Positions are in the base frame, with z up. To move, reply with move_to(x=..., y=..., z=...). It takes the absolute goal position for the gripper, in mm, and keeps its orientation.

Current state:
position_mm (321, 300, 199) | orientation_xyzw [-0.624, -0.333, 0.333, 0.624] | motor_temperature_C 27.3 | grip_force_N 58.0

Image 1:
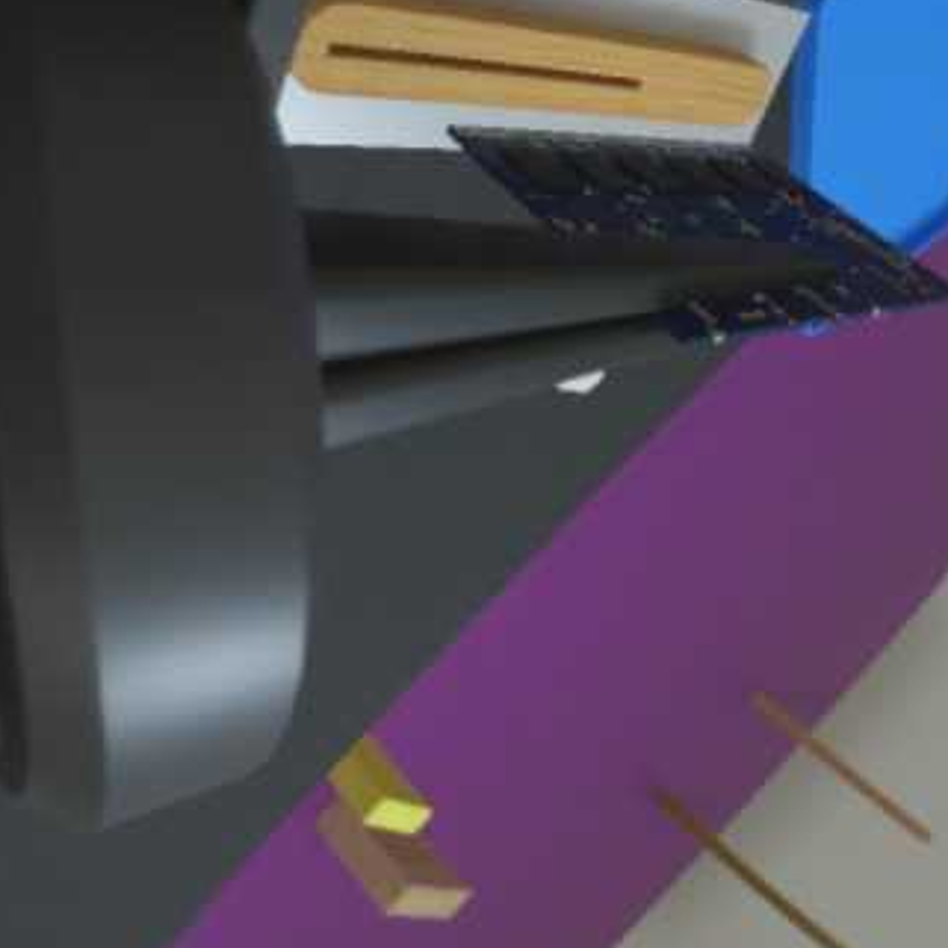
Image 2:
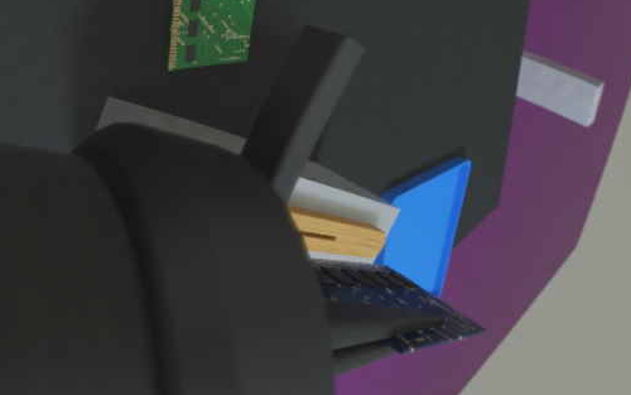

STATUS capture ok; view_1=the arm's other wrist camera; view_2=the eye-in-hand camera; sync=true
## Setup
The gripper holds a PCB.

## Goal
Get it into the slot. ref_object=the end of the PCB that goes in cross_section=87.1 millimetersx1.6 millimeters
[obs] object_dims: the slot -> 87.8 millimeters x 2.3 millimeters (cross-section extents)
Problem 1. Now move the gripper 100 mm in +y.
move_to(x=321, y=400, z=199)
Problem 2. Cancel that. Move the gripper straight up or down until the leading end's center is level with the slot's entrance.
move_to(x=321, y=300, z=168)
